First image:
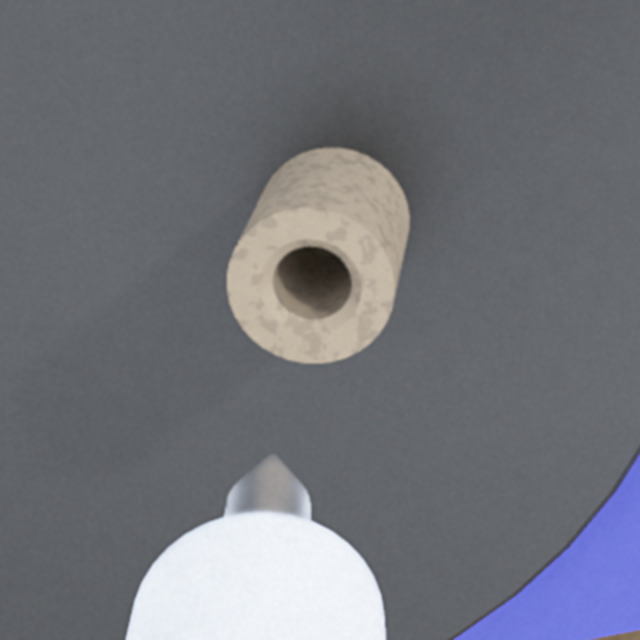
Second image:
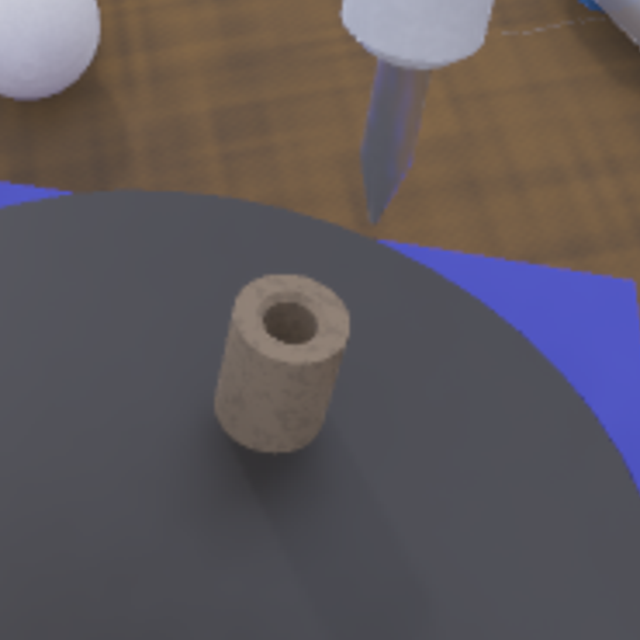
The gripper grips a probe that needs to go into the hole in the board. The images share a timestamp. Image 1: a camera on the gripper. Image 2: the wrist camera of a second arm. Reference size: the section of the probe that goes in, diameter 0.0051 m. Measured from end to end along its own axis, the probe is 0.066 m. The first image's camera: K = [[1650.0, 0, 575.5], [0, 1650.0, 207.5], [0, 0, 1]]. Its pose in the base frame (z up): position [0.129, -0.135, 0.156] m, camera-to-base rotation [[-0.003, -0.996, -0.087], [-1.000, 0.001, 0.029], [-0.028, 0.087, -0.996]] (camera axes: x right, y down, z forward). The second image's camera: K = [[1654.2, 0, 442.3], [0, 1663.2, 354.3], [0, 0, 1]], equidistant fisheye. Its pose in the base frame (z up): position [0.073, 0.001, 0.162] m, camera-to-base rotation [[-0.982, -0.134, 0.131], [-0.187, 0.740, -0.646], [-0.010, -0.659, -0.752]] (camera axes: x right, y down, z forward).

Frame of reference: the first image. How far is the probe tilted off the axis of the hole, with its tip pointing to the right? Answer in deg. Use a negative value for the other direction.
-5

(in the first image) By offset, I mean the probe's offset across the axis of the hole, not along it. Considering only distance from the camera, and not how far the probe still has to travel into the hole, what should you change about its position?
Move it closer to the camera

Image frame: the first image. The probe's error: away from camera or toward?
Away from the camera.

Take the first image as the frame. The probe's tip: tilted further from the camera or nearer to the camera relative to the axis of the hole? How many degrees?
6° further

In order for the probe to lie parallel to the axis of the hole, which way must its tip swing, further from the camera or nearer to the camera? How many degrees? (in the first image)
6° nearer
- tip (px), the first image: [272, 459]
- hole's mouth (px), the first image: [310, 286]
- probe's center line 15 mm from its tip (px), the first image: [264, 562]
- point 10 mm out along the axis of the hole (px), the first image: [292, 340]
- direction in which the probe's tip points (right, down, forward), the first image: [-0.15, -0.25, 0.96]
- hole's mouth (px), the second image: [292, 317]
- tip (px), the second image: [373, 221]
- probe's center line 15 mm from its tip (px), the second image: [399, 93]
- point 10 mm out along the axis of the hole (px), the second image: [308, 252]
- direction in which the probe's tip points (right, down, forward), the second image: [-0.19, 0.75, 0.64]
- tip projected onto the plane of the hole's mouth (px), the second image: [339, 337]
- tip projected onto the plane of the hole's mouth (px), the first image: [306, 353]

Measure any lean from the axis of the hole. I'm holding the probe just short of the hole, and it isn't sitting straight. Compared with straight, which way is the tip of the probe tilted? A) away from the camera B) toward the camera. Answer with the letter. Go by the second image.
B
